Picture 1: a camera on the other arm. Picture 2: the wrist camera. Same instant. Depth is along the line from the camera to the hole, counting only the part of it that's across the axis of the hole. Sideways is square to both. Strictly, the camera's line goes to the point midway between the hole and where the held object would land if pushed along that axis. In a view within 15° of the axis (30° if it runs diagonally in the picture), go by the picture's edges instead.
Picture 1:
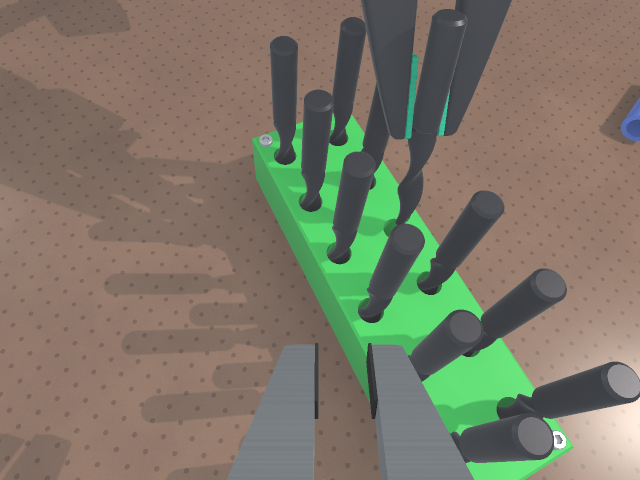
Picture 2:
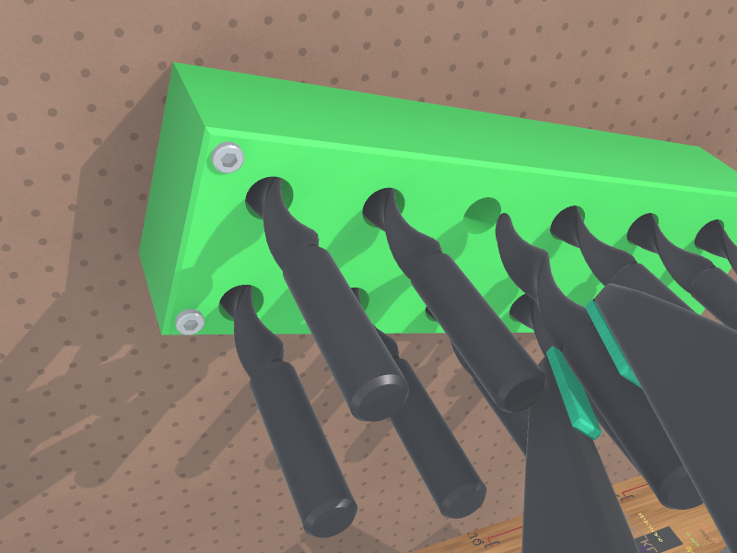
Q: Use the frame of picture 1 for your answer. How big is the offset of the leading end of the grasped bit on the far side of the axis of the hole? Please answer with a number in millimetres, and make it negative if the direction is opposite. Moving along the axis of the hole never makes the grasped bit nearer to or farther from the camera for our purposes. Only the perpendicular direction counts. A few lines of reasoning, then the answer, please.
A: Picture 1: leading end at (403, 218), hole at (395, 229)
Picture 2: leading end at (504, 231), hole at (482, 215)
Let g be the gap along the axis, d the offset away from picture 1's camera, and s the offset to the right in picture 1
s ≈ 1.3 mm
In picture 1 it looks 5.8 mm out along the axis: 0.52 g + 0.85 d = 5.8
In picture 2 it looks 6.5 mm out along the axis: 0.71 g - 0.67 d + 0.22 s = 6.5
Solving: g = 9.6 mm, d = 0.9 mm
So: 0.9
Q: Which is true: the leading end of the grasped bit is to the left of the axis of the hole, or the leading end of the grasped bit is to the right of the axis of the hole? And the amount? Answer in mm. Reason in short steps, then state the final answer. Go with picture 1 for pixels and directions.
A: Leading end at (403, 218), hole at (395, 229)
Gap along the axis ≈ 9.7 mm
Pushed straight in, it lands at (398, 228)
Its miss has a component of 2.8 px right
Scale that way ≈ 2.18 px/mm
Offset = 2.8 / 2.18 = 1.3 mm
So: Right, 1.3 mm
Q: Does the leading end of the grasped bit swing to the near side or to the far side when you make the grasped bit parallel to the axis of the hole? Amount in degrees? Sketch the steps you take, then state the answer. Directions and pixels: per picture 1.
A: Leading end at (403, 218)
50 mm back along its center line: (425, 122)
If it were straight, that would be at (436, 145)
The difference has a component of 19.7 px to the far side
At about 2.14 px/mm, that's 19.7 / 2.14 = 9.2 mm
Its tail end leans asin(9.2 / 50) = 11° that way, so its leading end points to the near side
So: Far side, 11 deg
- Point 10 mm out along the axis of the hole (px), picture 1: (400, 218)
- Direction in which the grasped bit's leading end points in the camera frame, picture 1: [-0.02, 0.65, 0.76]
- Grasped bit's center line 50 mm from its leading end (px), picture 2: (589, 348)
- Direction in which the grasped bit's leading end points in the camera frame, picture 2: [-0.19, -0.50, 0.84]
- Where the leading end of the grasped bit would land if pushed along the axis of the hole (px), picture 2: (485, 211)
